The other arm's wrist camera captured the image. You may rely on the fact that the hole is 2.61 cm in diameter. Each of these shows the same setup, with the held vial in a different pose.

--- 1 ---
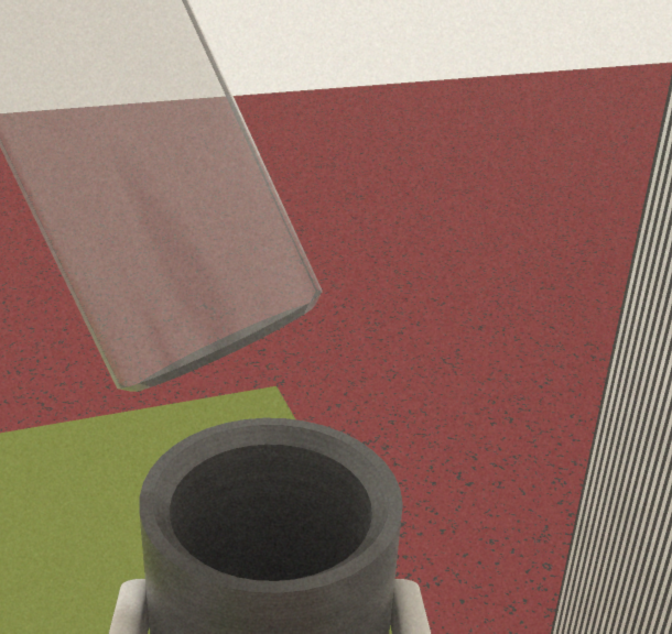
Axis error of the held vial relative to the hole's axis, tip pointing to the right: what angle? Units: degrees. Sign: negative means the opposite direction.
25

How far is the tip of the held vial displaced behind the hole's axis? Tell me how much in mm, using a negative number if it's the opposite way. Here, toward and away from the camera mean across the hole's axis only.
-1.3

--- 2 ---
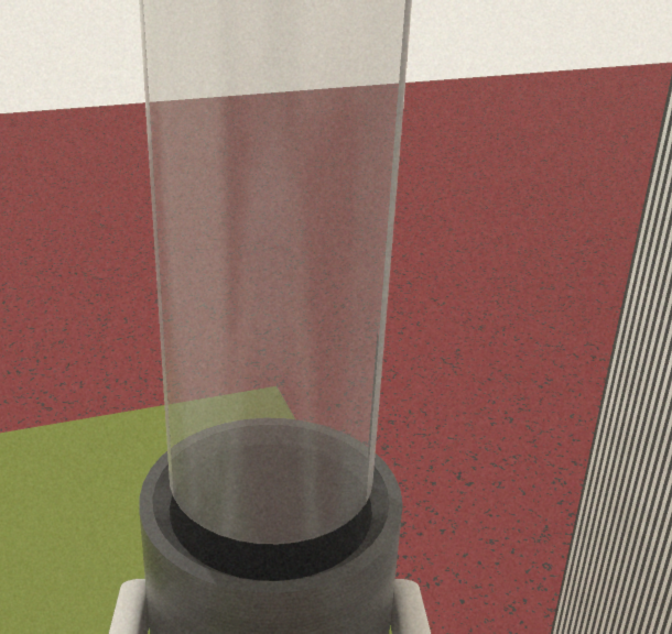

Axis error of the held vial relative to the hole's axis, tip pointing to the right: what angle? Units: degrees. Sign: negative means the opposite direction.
0

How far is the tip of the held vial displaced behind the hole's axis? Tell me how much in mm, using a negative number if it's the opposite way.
0.0

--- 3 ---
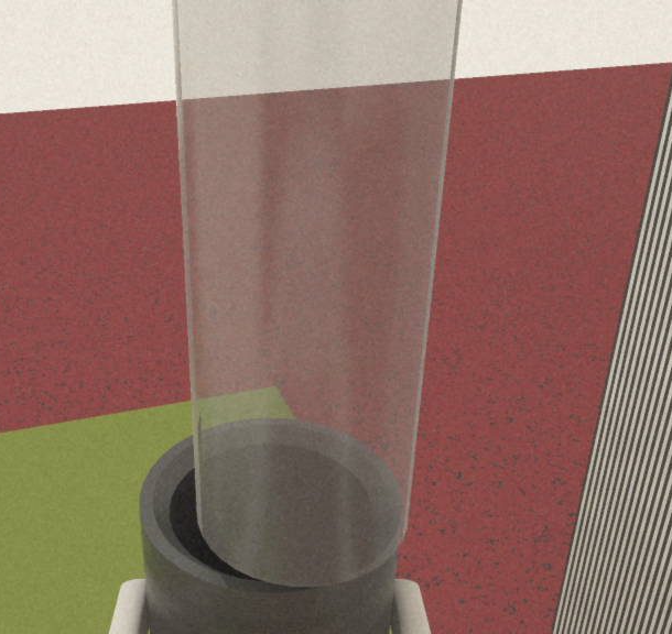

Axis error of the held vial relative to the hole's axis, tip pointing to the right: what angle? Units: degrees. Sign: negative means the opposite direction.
0

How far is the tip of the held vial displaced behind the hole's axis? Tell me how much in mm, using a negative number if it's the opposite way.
-4.8

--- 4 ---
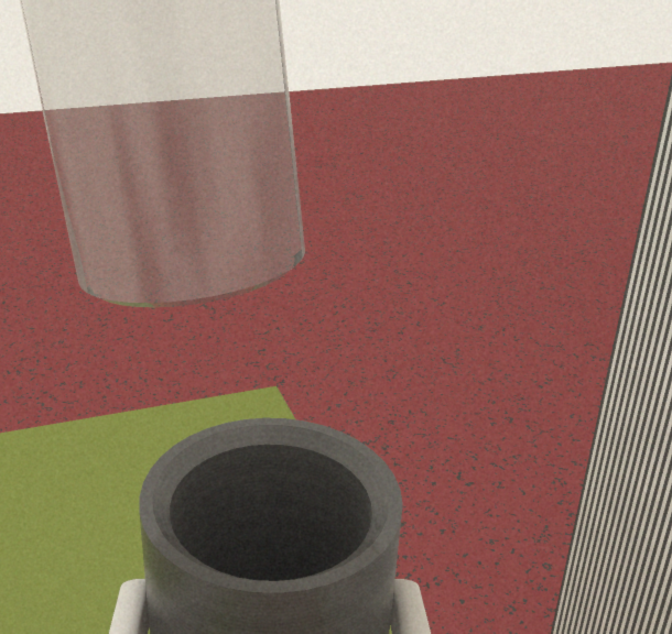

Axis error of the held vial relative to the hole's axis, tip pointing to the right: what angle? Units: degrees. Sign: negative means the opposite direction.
7

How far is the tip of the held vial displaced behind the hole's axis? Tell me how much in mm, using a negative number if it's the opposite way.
2.7

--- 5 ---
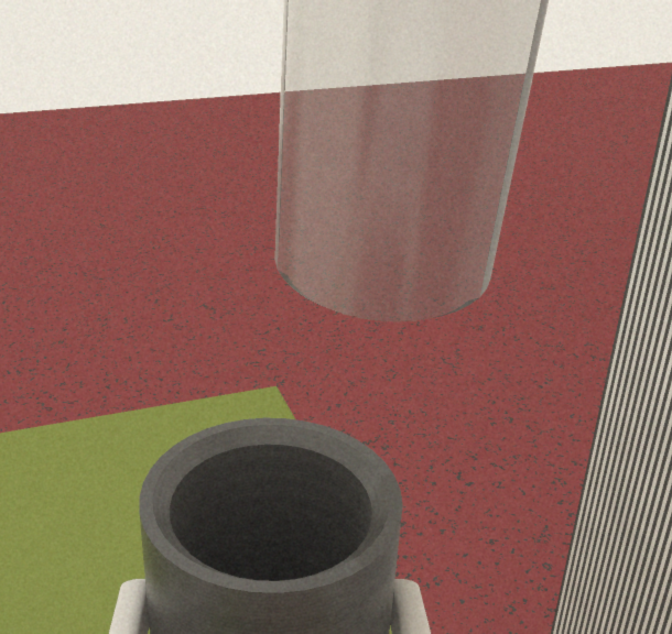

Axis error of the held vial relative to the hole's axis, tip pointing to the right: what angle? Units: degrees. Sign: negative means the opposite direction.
-2

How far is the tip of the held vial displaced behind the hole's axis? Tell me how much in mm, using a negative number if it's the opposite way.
8.6

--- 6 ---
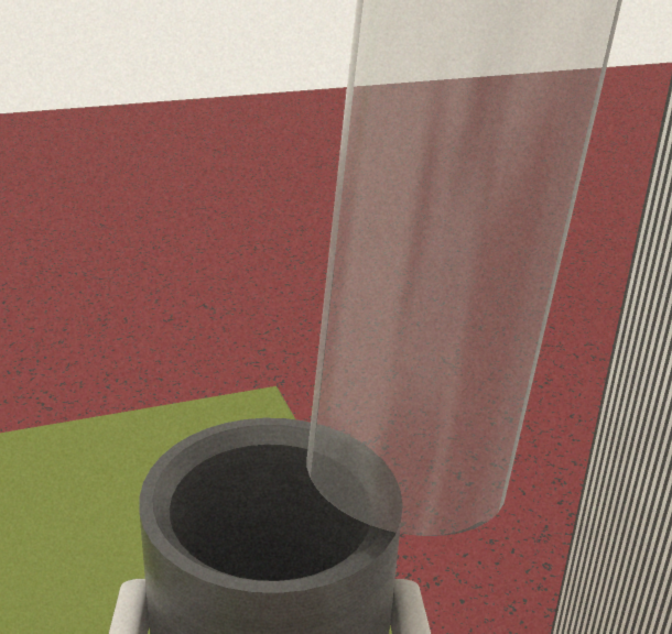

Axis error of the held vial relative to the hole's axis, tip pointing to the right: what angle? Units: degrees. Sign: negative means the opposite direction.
-3

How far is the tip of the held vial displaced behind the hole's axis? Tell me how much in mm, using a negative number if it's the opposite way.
4.0

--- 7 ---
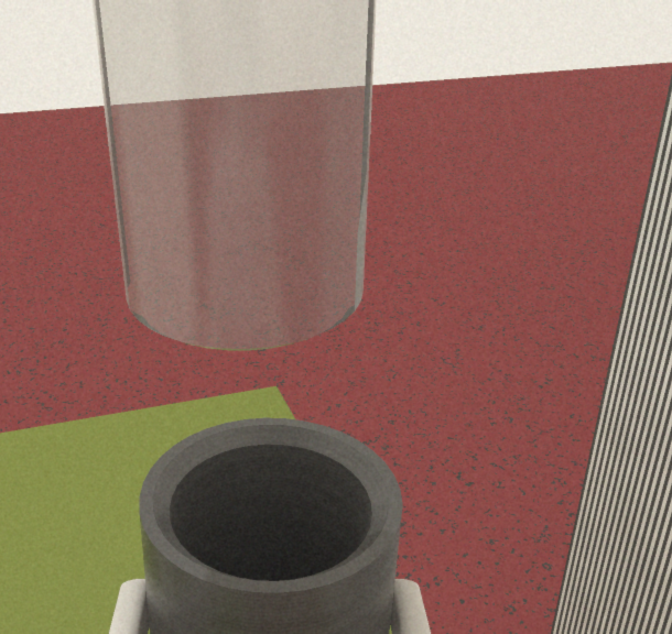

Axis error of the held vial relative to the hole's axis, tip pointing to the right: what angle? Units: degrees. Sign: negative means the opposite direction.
1

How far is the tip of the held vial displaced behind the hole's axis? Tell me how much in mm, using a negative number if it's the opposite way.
-2.0

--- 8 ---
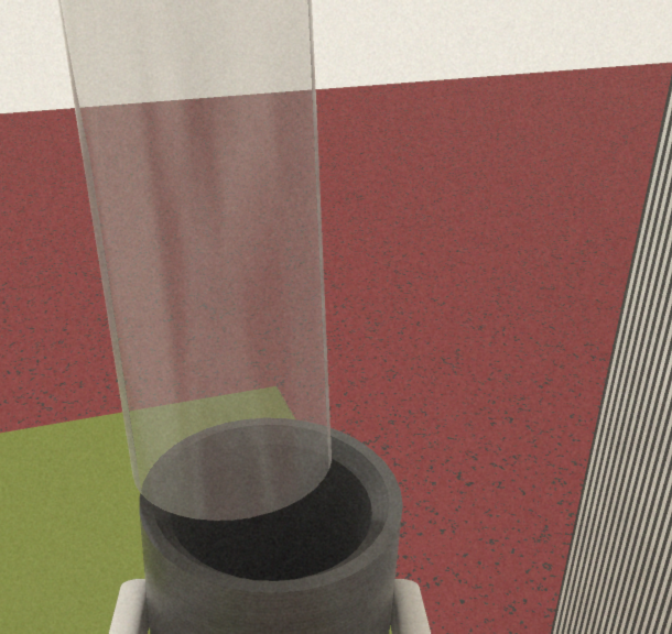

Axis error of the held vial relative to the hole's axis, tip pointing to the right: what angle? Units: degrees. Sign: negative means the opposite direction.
4

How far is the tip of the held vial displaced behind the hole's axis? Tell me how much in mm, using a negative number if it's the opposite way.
2.6
